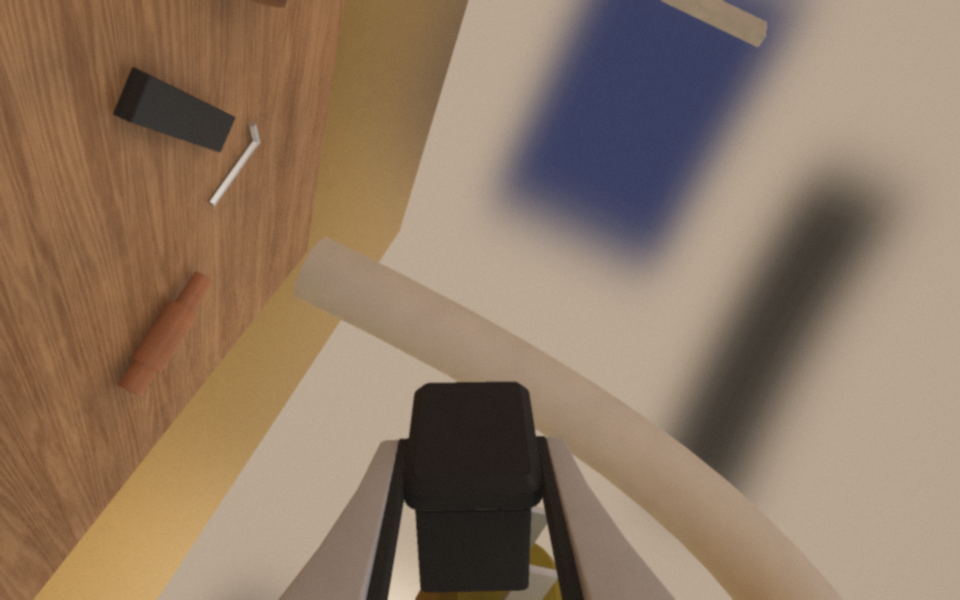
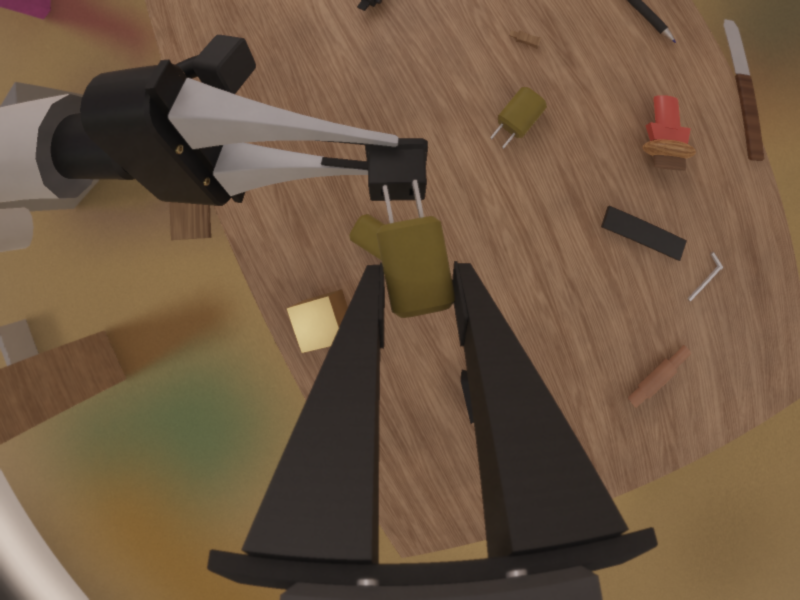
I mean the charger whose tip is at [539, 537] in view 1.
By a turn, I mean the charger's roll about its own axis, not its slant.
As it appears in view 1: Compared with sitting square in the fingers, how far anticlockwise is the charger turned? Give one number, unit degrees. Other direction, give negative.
1.7

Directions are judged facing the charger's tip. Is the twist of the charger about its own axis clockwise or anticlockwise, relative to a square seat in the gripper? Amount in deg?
anticlockwise, 1.7°

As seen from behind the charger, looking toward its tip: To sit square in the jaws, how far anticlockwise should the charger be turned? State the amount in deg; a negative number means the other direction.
1.7
